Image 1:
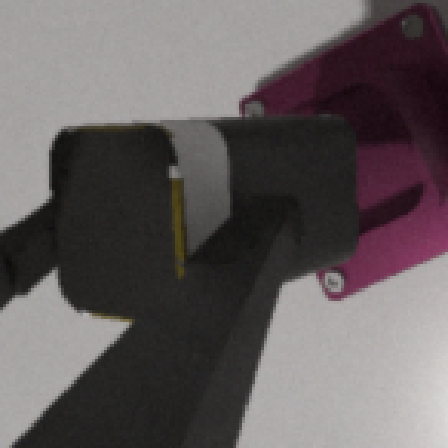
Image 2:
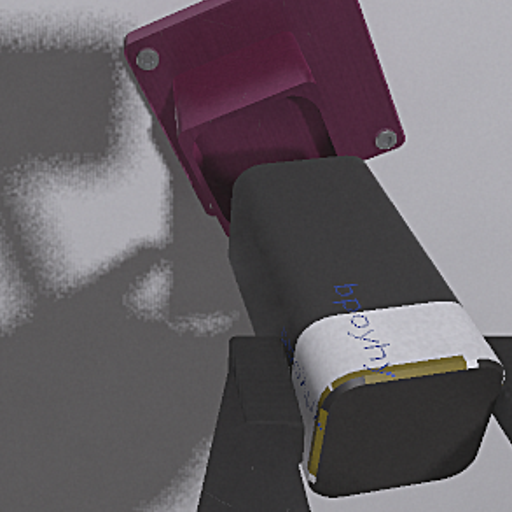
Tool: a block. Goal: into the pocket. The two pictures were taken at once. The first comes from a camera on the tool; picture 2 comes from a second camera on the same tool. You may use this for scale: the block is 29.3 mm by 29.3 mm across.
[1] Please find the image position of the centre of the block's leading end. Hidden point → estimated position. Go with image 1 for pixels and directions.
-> (297, 188)

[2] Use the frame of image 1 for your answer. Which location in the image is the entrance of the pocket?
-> (345, 166)

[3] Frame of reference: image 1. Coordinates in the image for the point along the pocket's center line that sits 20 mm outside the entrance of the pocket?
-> (309, 180)

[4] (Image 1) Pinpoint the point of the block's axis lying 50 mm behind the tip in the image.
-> (122, 222)

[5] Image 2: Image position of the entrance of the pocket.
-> (269, 164)

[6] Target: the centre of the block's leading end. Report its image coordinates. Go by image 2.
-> (296, 213)

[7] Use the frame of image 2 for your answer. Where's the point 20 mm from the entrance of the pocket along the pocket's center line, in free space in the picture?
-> (283, 215)

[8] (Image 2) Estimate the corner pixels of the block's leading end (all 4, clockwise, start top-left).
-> (236, 167), (366, 154), (348, 254), (229, 269)

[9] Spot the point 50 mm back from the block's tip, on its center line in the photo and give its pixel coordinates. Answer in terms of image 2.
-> (397, 417)

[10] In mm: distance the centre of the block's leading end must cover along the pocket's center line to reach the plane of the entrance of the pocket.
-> 21.3 mm

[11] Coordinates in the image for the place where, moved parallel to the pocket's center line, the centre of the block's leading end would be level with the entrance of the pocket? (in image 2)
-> (279, 159)

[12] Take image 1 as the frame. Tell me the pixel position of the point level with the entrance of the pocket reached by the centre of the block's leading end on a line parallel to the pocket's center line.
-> (336, 172)

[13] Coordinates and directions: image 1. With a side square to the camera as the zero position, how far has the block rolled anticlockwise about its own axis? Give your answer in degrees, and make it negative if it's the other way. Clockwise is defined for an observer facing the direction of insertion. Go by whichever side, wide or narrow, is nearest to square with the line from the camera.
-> -10

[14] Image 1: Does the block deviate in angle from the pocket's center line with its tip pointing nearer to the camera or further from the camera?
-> nearer

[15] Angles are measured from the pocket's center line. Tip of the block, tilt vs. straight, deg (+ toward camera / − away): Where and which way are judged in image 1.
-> 7°

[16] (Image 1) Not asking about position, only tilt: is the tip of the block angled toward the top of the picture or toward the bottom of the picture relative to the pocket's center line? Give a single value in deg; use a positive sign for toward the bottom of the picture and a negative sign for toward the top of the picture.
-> 6

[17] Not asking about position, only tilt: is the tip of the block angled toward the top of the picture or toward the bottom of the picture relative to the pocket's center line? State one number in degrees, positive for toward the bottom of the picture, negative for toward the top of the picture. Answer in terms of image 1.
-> 6

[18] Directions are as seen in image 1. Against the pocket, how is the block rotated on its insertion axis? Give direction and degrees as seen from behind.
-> Clockwise 24°

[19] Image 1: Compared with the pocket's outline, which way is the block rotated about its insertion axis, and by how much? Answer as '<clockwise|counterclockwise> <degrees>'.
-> clockwise 24

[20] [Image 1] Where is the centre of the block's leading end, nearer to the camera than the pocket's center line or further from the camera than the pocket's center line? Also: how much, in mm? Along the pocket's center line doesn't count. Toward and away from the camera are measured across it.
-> further, 2.6 mm

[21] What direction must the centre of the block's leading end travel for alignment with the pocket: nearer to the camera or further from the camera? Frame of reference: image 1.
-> nearer
